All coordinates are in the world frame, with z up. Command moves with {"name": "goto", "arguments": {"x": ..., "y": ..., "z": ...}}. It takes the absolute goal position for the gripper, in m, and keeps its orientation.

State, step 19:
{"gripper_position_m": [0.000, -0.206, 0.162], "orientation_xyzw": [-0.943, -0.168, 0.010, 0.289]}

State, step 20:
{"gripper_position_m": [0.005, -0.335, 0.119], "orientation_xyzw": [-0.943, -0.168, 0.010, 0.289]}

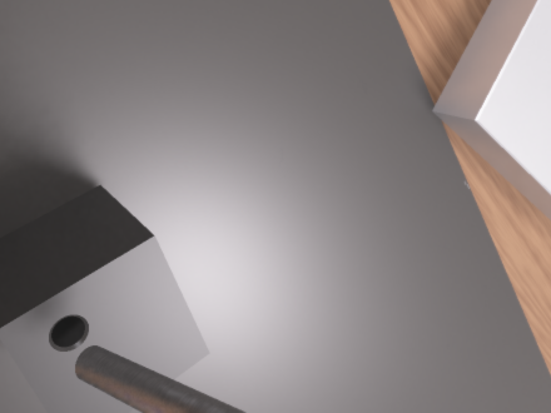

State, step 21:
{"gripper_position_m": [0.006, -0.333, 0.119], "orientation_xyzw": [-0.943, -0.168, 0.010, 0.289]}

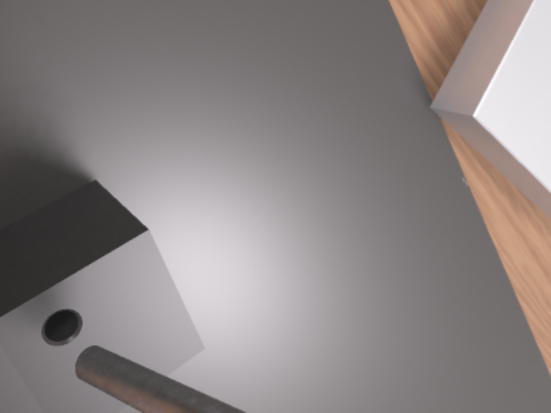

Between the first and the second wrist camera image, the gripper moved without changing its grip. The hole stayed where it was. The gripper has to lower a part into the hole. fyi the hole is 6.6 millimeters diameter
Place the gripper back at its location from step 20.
{"name": "goto", "arguments": {"x": 0.005, "y": -0.335, "z": 0.119}}
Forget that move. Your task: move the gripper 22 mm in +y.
{"name": "goto", "arguments": {"x": 0.006, "y": -0.311, "z": 0.119}}
